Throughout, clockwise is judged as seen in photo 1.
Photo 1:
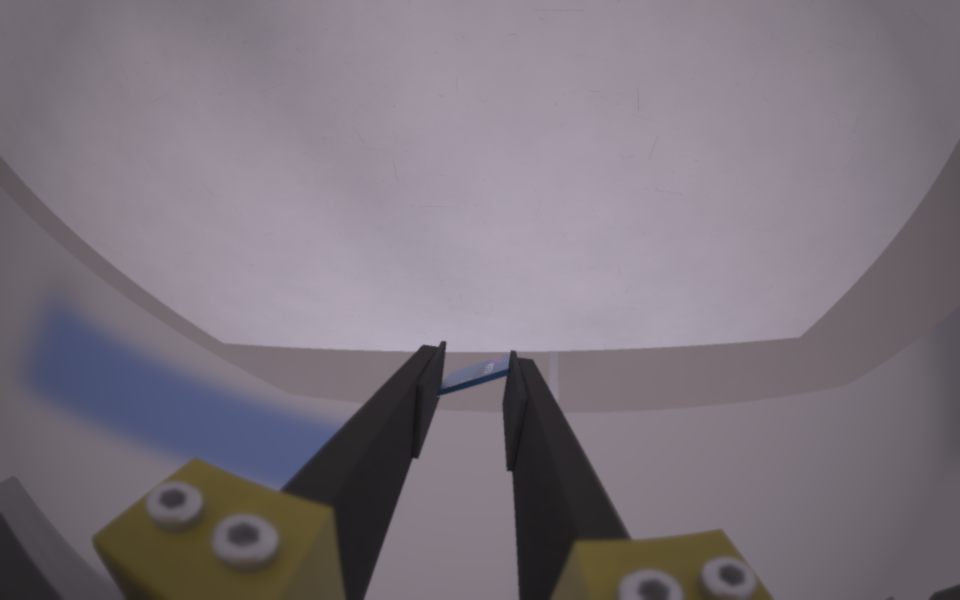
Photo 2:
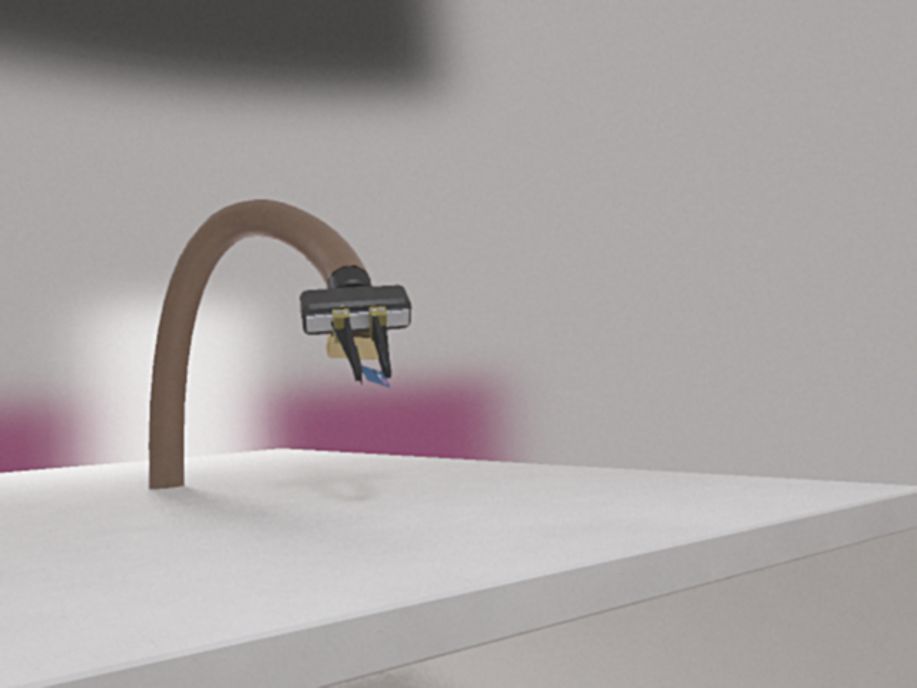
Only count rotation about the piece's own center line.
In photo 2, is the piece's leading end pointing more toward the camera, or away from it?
toward

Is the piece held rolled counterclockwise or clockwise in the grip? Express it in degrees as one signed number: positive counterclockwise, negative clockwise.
26
